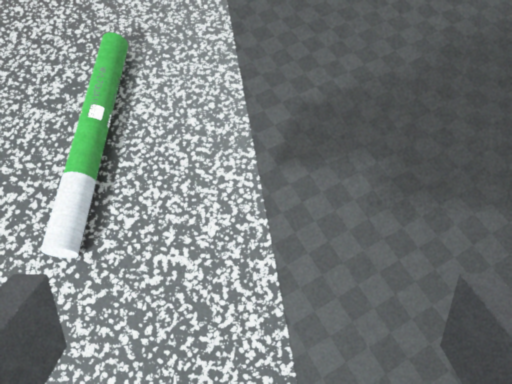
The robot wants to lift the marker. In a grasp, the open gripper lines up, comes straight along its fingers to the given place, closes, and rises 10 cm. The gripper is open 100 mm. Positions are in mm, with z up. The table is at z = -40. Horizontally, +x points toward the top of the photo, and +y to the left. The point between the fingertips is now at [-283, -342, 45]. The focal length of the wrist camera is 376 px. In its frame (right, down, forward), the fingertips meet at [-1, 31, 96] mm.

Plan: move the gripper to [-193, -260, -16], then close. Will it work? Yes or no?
No

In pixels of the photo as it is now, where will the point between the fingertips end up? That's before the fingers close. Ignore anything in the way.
[92, 144]

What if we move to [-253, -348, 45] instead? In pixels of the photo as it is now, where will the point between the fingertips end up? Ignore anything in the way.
[275, 205]

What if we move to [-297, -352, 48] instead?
[298, 375]
